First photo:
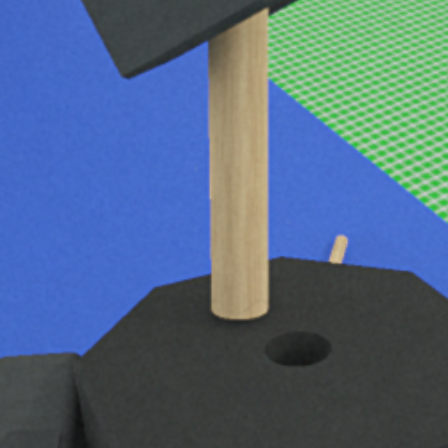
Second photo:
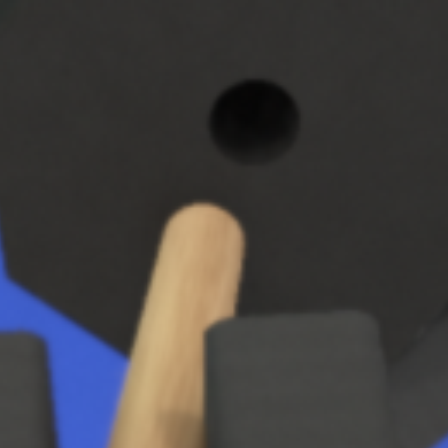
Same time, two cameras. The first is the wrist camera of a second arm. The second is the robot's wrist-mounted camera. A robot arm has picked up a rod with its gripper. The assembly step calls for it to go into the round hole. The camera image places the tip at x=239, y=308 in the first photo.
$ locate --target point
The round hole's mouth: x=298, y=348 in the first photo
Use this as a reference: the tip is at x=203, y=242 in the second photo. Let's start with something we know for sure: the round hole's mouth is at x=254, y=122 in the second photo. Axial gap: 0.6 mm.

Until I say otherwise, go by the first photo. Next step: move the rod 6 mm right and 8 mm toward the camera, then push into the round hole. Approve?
No. Swing the rod's back end 4° left and 8° toward the camera, pivoting on its tip. Then make that move, and slide it straight in.
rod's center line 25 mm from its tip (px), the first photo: x=237, y=68
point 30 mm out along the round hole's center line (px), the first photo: x=280, y=42
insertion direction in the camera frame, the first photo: [0.06, 0.93, 0.37]
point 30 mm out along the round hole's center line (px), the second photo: x=306, y=291
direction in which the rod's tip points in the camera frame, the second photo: [0.15, -0.29, 0.94]
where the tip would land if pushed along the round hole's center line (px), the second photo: x=203, y=239
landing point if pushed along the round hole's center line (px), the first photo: x=240, y=313
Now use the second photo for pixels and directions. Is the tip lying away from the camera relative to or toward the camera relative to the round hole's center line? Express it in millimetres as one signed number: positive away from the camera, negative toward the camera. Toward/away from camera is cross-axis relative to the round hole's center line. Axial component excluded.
8
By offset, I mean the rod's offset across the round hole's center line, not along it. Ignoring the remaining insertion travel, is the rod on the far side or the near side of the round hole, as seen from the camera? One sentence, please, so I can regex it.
It is on the far side.
